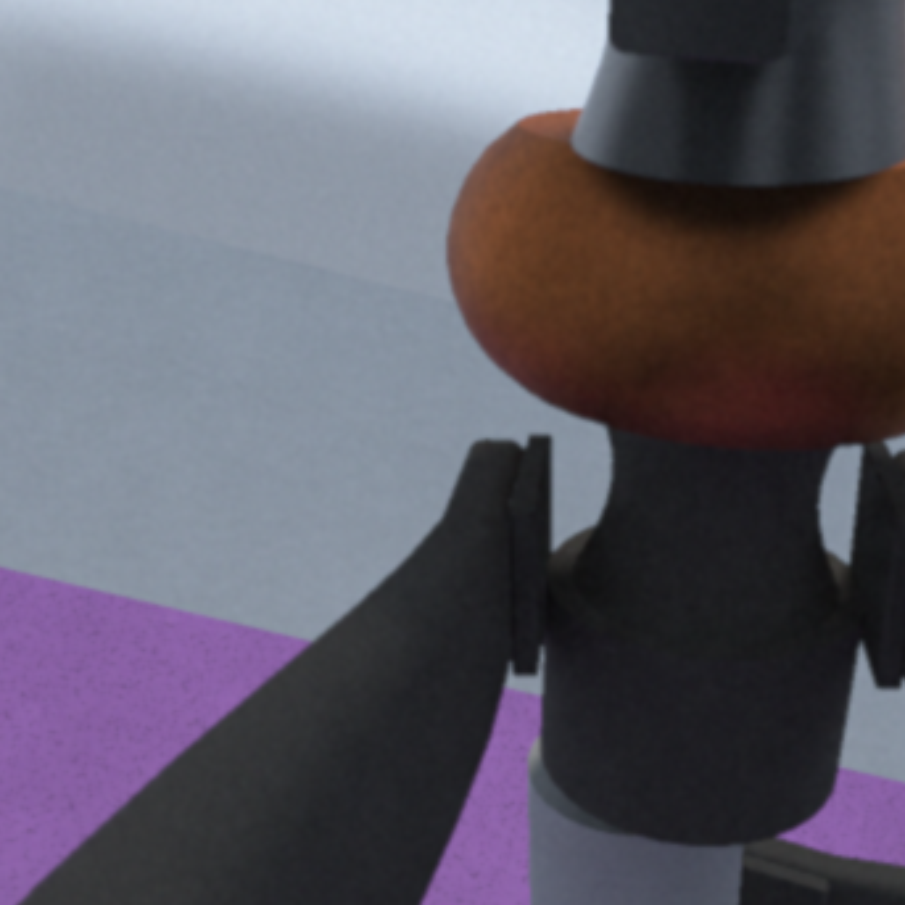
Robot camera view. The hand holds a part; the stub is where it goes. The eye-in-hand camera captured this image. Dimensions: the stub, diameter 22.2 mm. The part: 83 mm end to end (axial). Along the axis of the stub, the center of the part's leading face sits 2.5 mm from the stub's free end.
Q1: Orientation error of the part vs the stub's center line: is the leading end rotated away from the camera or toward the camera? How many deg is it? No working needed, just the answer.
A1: toward, 0.9°
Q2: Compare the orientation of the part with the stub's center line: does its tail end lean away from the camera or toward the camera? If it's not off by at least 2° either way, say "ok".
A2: ok
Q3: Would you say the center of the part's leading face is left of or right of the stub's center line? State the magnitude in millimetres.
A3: right, 4.9 mm
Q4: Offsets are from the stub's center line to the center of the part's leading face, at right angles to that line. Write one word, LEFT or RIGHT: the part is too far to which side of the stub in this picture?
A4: RIGHT
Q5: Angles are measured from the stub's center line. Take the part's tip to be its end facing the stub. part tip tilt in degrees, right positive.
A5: -2.5
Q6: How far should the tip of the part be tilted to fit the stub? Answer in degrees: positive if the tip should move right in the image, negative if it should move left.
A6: +2.5°
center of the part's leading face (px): (686, 750)
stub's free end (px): (637, 763)
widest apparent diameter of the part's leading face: 299 px
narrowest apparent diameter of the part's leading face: 174 px
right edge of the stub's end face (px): (748, 769)
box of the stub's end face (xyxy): [528, 701, 748, 836]
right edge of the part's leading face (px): (836, 764)
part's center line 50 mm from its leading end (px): (740, 240)
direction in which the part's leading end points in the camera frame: [-0.04, 0.91, 0.42]
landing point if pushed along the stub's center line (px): (685, 771)
